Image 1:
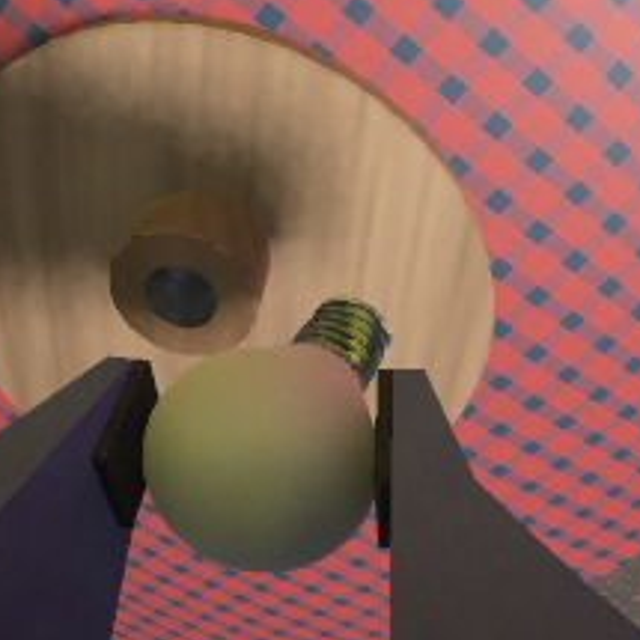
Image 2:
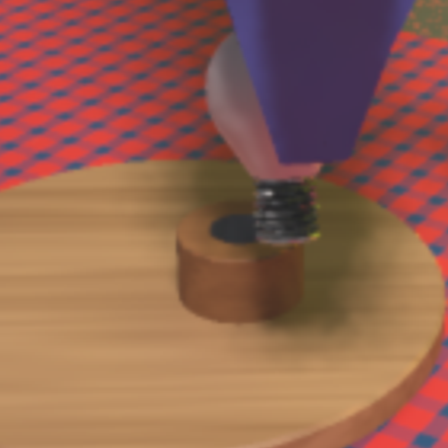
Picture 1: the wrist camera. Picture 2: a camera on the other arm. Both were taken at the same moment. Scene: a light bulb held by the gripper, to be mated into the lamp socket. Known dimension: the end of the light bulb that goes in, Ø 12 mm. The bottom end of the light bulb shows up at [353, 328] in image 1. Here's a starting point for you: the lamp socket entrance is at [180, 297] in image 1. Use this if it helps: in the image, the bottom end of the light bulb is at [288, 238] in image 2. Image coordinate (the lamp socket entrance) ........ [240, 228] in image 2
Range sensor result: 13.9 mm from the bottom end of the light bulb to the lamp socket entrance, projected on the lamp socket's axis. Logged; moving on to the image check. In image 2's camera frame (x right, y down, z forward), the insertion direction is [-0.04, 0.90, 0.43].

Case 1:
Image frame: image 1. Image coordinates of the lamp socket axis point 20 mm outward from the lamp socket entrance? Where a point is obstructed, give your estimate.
[146, 373]
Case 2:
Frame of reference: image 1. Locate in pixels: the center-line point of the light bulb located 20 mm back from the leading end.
[290, 419]
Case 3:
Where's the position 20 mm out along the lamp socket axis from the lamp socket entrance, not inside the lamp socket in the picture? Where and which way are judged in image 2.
[238, 140]
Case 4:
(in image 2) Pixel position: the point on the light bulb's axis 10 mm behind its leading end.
[285, 184]
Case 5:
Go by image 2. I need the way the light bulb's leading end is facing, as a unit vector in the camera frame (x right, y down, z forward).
[0.04, 0.99, 0.12]
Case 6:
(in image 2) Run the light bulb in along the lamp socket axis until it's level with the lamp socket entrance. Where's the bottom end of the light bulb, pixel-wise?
[288, 302]
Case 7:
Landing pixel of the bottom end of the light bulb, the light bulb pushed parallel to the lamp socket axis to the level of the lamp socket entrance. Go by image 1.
[357, 275]
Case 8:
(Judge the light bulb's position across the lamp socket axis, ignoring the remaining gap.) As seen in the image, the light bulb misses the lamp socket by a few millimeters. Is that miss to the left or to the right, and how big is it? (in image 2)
To the right, 9.2 mm
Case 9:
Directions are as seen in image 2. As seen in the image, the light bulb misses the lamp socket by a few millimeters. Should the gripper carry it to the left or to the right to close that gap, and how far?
To the left, 9.2 mm
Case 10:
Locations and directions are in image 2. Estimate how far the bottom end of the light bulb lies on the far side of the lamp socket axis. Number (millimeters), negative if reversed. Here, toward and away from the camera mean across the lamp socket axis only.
-29.0
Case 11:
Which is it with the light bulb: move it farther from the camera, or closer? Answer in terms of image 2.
Move it farther from the camera, 29.0 mm.
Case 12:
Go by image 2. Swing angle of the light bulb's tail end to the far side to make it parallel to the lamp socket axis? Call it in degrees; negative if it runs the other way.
-19.3
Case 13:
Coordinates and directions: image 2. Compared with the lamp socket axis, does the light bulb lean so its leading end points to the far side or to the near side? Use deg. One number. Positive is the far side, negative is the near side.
-19.3
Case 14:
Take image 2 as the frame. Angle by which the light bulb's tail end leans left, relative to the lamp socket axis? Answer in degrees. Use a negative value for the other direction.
+2.5
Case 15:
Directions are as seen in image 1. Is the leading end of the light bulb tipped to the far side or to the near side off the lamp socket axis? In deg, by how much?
6.5° to the near side
